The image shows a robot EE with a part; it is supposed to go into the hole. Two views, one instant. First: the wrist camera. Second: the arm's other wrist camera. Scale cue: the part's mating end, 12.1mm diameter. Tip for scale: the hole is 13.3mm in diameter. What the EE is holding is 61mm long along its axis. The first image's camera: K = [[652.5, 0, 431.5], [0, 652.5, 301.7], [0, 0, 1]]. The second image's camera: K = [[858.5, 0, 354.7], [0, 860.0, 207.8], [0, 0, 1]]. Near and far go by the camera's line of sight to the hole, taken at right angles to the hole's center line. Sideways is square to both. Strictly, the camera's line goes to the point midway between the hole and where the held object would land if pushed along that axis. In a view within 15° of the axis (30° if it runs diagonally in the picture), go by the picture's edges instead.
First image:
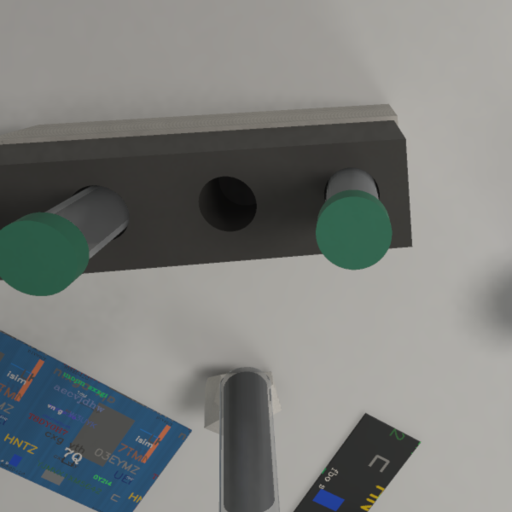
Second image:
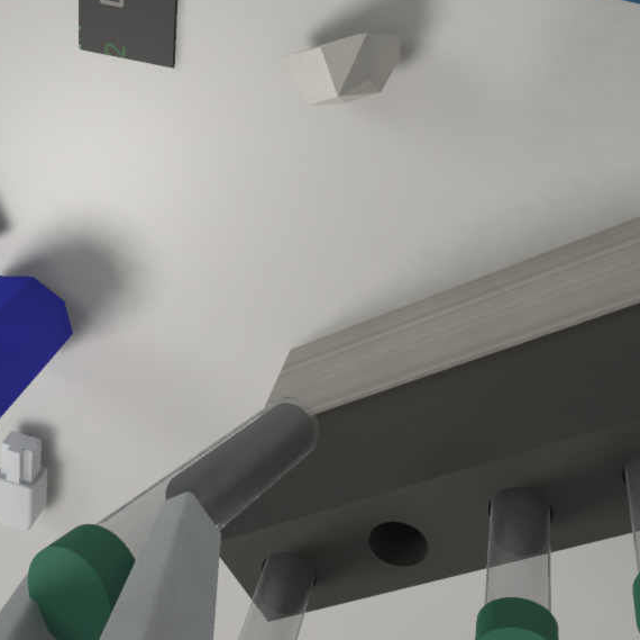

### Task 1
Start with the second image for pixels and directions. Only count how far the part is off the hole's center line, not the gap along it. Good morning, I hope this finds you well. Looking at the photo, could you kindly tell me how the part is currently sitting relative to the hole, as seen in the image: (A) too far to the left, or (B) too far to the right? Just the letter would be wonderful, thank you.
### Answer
A
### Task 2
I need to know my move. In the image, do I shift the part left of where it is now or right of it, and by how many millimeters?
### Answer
Right of it, 27.3 mm
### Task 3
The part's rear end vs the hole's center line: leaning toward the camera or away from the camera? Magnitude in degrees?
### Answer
Toward, 12 degrees
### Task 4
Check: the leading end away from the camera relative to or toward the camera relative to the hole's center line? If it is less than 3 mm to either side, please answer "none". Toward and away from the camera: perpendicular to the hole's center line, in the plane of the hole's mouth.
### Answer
Toward
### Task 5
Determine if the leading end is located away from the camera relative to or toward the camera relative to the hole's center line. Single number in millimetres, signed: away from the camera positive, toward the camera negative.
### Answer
-32.7
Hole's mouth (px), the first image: (227, 204)
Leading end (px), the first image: (245, 382)
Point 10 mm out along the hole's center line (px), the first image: (220, 214)
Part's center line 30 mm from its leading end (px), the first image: (248, 485)
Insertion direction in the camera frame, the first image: [-0.13, -0.37, 0.92]
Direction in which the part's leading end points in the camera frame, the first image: [-0.23, -0.65, 0.72]
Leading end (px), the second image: (294, 424)
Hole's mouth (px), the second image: (398, 544)
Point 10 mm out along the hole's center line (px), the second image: (391, 580)
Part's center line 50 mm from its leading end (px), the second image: (125, 554)
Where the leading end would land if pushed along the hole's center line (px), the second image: (305, 395)
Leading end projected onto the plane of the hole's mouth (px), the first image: (250, 365)
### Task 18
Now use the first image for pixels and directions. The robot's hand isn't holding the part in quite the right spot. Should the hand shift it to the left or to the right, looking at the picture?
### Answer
It should shift it to the left.
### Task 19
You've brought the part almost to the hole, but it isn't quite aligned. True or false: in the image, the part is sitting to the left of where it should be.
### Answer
False
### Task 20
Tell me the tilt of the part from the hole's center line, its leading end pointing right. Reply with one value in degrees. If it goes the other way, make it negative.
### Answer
-15
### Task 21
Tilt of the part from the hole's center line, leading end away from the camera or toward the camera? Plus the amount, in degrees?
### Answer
Toward, 15 degrees
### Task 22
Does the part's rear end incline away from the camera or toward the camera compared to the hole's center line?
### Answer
Away
